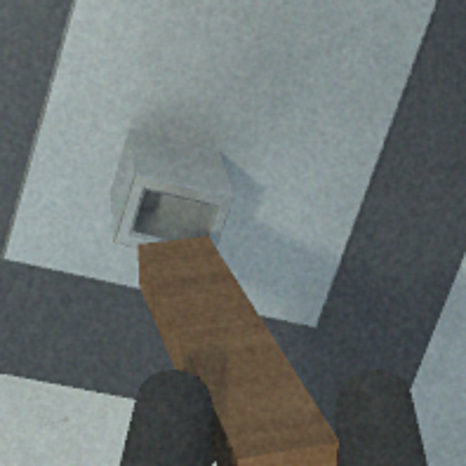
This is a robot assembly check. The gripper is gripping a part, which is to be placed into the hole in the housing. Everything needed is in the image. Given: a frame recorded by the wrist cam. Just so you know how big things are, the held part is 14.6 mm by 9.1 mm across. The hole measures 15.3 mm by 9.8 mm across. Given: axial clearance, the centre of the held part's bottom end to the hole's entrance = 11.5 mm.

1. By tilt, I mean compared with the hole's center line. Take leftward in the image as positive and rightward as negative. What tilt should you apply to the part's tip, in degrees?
-7.4°
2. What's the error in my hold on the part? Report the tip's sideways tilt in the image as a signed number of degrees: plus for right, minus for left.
-7.4°
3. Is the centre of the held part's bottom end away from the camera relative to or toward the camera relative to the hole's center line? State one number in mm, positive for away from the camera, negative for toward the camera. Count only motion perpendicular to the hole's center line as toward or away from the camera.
3
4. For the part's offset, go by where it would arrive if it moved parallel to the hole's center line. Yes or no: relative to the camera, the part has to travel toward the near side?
Yes
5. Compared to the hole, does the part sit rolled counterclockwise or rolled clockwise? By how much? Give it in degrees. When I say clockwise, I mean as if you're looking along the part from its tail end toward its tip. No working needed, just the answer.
counterclockwise, 18.1 deg
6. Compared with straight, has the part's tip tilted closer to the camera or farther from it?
Farther from the camera.
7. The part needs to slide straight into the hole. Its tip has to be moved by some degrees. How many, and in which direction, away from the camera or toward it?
2.4 degrees, toward the camera.
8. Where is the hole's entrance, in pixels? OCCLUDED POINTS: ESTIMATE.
(173, 220)
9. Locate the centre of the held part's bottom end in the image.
(173, 259)
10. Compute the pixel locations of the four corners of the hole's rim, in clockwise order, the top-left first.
(145, 191), (215, 208), (201, 249), (132, 232)
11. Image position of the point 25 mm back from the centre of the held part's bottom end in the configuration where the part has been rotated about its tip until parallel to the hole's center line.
(183, 318)
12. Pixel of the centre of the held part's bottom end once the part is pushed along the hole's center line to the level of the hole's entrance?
(169, 236)
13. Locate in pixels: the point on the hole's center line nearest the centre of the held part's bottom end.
(178, 243)
